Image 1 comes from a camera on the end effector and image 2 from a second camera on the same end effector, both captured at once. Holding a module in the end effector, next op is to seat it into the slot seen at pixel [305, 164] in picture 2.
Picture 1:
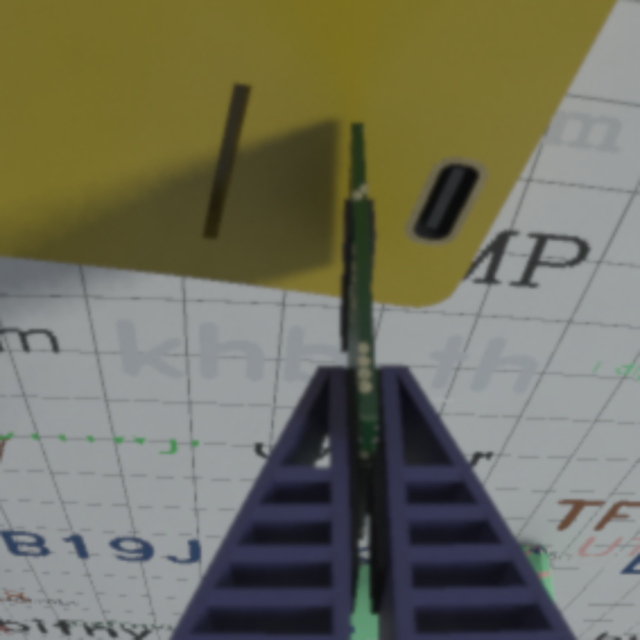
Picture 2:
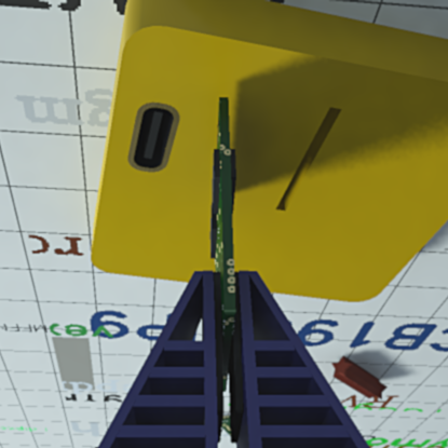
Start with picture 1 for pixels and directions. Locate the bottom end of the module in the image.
[353, 202]

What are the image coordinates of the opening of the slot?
[224, 167]

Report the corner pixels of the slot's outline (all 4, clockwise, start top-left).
[233, 82], [252, 85], [217, 240], [201, 238]

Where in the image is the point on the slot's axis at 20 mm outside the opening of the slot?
[215, 286]

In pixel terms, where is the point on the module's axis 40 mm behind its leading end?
[362, 469]

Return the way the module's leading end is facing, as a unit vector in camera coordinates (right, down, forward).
[0.00, -0.87, 0.49]

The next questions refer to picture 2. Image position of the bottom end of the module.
[220, 155]

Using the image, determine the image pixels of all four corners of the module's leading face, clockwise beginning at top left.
[219, 96], [228, 96], [221, 203], [214, 203]

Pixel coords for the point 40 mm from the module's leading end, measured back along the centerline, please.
[225, 344]

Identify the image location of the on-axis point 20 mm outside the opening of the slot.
[314, 247]

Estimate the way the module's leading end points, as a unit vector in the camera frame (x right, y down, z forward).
[0.00, -0.88, 0.47]

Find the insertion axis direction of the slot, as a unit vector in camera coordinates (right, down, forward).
[0.00, -0.88, 0.48]

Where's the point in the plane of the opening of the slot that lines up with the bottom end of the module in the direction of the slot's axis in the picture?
[220, 147]

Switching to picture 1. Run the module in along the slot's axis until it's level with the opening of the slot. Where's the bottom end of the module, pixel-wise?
[353, 191]

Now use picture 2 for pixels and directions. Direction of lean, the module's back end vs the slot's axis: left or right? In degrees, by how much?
0 deg

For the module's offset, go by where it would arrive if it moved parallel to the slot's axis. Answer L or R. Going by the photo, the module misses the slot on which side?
L

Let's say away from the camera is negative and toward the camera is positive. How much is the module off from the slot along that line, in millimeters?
+7 mm

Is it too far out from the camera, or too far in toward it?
Too far in toward the camera, 7 mm.

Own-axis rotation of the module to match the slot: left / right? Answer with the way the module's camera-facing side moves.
Right

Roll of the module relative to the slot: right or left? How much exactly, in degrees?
Left, 13 deg
